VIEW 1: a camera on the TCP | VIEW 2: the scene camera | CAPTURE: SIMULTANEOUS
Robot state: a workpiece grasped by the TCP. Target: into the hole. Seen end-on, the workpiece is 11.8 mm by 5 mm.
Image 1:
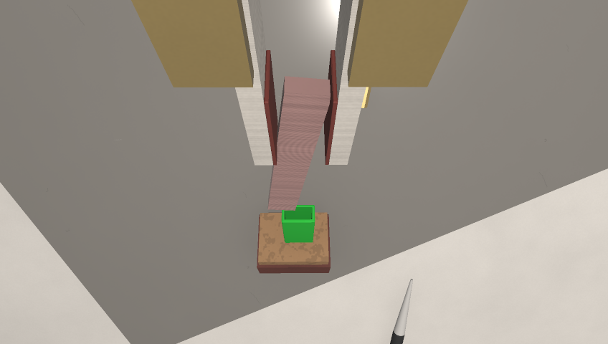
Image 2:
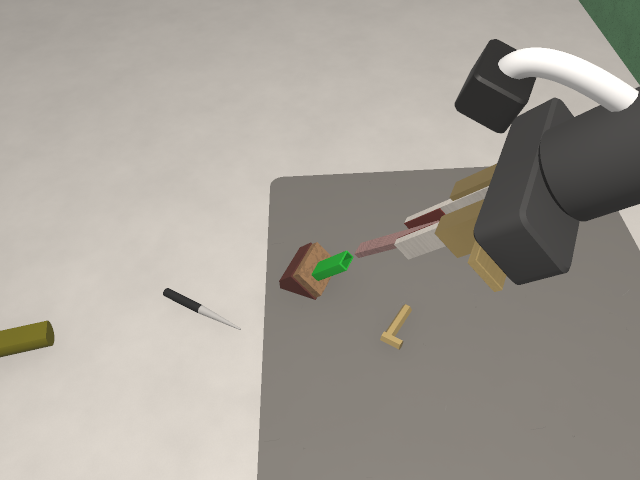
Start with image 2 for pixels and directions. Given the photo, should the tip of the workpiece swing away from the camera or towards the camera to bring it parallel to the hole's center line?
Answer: Towards
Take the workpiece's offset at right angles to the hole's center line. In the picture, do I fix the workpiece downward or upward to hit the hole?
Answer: Fix it downward in the picture.
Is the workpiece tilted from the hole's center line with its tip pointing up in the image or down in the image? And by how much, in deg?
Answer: Up, 4°
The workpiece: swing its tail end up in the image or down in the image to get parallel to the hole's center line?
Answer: Up
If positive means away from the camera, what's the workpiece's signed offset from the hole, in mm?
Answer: +6.2 mm
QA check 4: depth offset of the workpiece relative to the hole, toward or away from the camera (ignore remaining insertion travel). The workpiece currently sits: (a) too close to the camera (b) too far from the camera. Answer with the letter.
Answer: b
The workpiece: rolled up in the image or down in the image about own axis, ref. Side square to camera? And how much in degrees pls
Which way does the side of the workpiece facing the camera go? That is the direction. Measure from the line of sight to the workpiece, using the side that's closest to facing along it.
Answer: Down, 35°
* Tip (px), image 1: (281, 204)
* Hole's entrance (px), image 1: (298, 213)
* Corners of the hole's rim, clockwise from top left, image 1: (284, 207), (312, 207), (312, 219), (284, 219)
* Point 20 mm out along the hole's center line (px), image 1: (297, 197)
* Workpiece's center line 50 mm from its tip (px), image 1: (294, 149)
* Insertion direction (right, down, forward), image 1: [-0.01, 0.42, 0.91]
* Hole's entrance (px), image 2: (346, 260)
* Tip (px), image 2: (359, 250)
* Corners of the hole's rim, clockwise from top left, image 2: (347, 252), (352, 257), (346, 268), (341, 263)
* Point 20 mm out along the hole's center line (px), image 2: (364, 253)
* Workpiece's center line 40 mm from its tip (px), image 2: (394, 240)
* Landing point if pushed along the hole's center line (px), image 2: (350, 254)
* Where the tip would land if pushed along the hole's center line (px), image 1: (282, 212)
